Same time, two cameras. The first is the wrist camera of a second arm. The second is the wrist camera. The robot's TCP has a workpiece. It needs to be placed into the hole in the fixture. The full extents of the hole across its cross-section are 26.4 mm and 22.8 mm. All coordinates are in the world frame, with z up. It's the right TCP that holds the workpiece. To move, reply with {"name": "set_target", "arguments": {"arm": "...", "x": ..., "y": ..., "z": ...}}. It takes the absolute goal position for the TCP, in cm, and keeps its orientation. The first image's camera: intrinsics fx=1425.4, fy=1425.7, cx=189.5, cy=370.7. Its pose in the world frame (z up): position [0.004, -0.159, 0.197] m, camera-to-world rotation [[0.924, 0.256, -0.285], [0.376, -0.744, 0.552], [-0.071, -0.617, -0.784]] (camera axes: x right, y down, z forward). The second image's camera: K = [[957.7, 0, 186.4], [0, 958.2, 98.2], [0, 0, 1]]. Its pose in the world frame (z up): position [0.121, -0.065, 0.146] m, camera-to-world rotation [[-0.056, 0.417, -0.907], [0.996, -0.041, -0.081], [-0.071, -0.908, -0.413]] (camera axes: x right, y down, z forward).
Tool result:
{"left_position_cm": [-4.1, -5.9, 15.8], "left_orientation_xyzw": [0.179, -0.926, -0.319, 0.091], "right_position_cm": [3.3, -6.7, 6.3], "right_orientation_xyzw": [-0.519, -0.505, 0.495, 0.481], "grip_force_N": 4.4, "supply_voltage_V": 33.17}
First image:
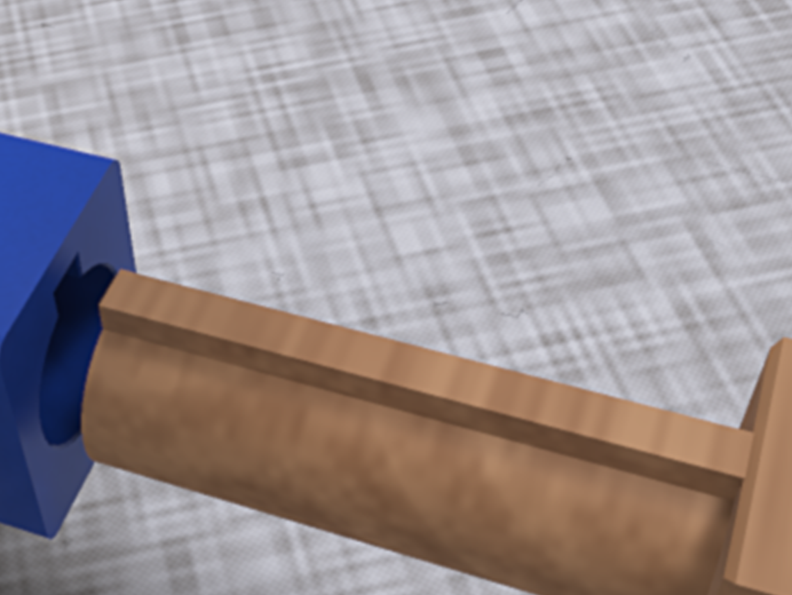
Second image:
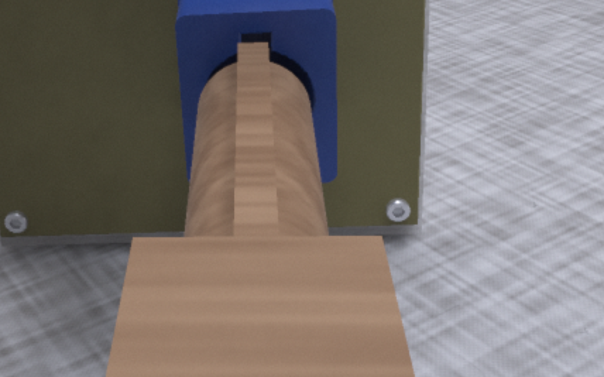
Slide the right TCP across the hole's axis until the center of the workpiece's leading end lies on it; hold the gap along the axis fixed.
{"name": "set_target", "arguments": {"arm": "right", "x": 3.3, "y": -6.6, "z": 6.3}}
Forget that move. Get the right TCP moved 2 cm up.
{"name": "set_target", "arguments": {"arm": "right", "x": 3.3, "y": -6.7, "z": 8.3}}
